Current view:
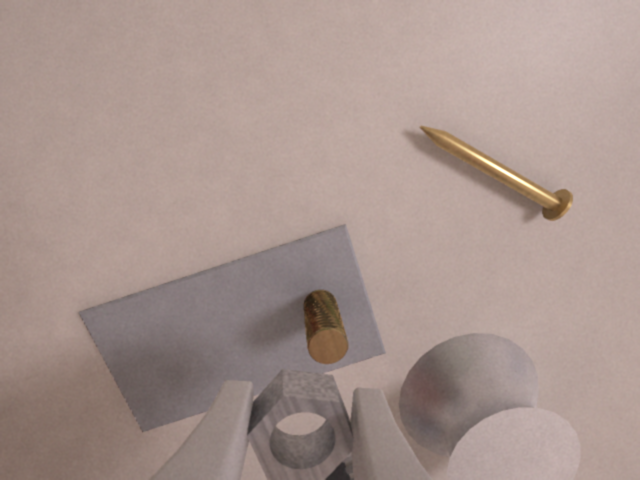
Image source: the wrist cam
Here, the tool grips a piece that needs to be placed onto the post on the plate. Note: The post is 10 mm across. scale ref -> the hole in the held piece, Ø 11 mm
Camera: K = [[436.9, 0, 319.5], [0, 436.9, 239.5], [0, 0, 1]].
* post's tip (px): (328, 347)
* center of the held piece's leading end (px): (299, 409)
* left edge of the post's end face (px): (308, 349)
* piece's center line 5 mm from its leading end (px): (301, 427)
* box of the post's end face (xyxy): [307, 328, 348, 364]
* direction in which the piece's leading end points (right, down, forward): [-0.10, -0.24, 0.96]
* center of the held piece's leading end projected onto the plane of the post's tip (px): (296, 346)
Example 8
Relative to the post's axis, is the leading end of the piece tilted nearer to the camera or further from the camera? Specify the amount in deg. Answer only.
further, 2°
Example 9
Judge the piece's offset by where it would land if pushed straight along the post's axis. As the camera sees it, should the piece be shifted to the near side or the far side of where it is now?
the far side
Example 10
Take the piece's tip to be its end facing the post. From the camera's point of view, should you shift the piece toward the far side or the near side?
The far side
